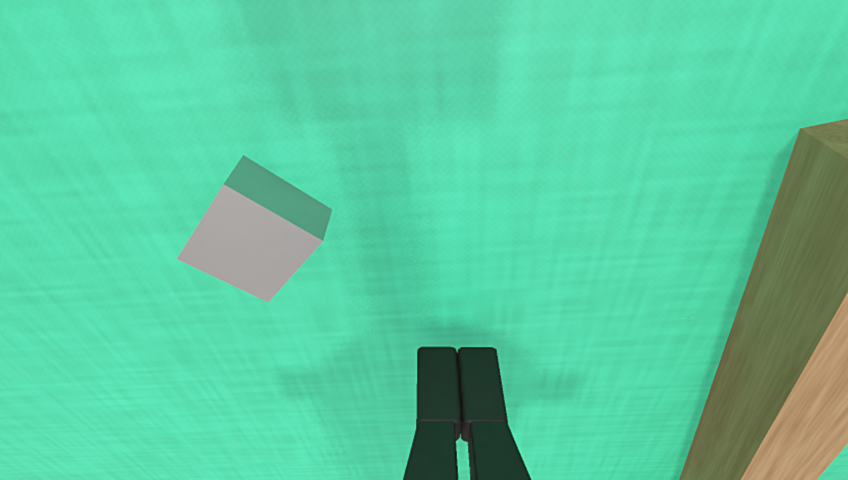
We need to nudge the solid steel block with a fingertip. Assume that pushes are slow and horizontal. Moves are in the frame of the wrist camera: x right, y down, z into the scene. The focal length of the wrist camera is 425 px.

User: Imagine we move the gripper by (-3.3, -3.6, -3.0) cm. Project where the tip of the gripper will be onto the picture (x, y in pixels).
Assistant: (303, 215)

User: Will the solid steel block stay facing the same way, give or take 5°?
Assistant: No.
